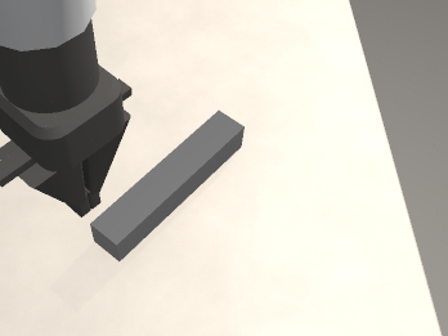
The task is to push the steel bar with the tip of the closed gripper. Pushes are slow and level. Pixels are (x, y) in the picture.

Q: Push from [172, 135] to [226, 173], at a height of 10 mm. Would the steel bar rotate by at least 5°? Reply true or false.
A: true
